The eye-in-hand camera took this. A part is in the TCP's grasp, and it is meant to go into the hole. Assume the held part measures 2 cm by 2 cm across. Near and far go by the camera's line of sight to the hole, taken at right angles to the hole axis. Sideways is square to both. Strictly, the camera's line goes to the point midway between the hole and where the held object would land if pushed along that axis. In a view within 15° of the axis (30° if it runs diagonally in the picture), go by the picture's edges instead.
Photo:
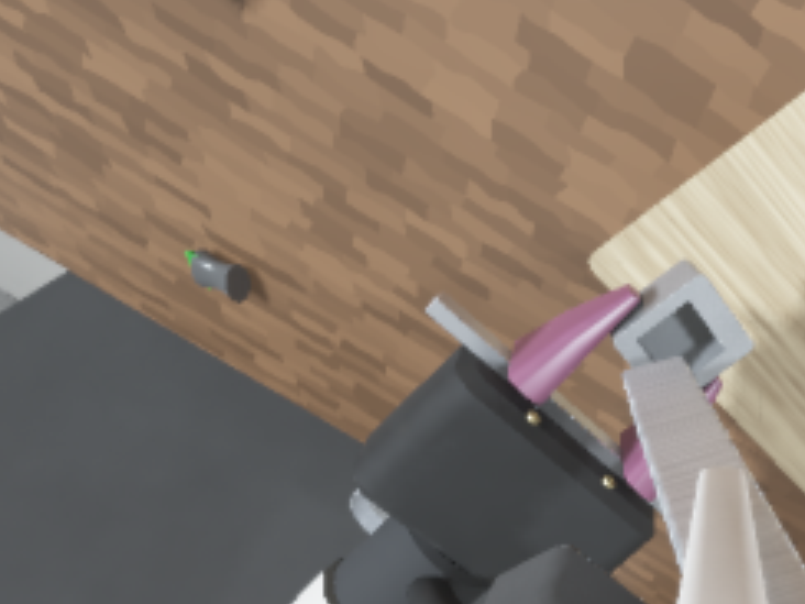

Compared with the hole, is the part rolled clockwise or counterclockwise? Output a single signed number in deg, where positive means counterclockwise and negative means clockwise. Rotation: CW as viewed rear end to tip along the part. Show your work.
Across its tip, its midline runs from (628, 400) to (690, 383)
Matched to the hole, that would run from (634, 410) to (685, 373)
So it's rolled about 23° clockwise
So: -23
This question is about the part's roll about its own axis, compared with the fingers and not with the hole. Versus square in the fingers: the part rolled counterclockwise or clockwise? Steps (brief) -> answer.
Across its tip, its midline runs from (628, 400) to (690, 383)
Square in the fingers, that would run from (627, 394) to (690, 389)
So it's rolled about 12° counterclockwise
So: counterclockwise
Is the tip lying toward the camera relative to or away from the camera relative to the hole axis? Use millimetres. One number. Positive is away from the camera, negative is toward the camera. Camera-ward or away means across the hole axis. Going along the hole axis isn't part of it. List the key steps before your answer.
Tip at (659, 391), hole at (681, 345)
Gap along the axis ≈ 12.2 mm
Pushed straight in, it lands at (653, 379)
Its miss has a component of 16.8 px away from the camera
Scale that way ≈ 2.87 px/mm
Offset = 16.8 / 2.87 = 5.9 mm
So: +5.9
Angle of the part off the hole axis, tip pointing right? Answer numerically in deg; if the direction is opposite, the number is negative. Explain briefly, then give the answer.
Tip at (659, 391)
50 mm back along its center line: (688, 458)
If it were straight, that would be at (690, 456)
The difference has a component of 2.5 px left
At about 3.9 px/mm, that's 2.5 / 3.9 = 0.6 mm
Its rear end leans asin(0.6 / 50) = 1° that way, so its tip points right
So: +1
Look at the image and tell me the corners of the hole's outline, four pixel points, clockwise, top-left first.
(635, 339), (689, 299), (725, 350), (674, 388)
